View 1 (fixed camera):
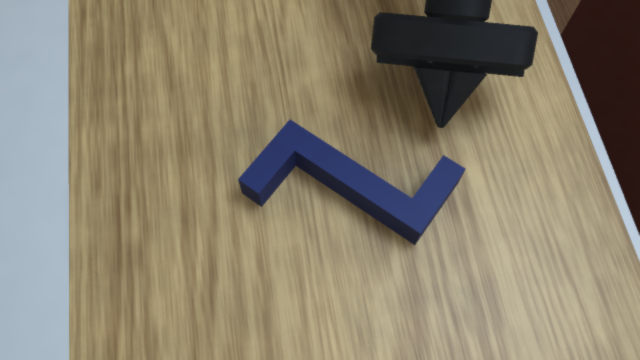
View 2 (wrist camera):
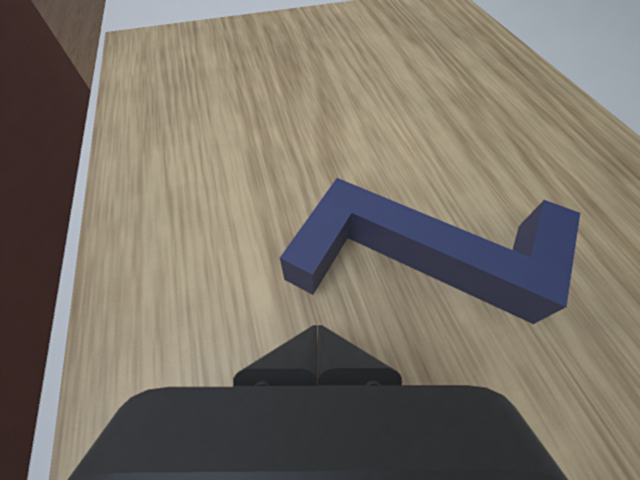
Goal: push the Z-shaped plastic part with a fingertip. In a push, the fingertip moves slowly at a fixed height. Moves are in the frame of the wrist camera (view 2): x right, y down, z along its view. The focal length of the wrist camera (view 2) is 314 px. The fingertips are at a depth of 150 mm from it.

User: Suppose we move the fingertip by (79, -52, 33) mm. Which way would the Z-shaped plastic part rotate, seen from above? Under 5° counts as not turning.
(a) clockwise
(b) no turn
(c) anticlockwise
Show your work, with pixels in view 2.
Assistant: The push goes from (317, 334) to (454, 228).
In view 2, it goes mostly right.
The center of mass is at (429, 246). Projected to the push's height, it's at (433, 240).
The push's line passes through the center of mass.
Pushing right, through the center of mass, slides it with almost no turn.
Answer: b
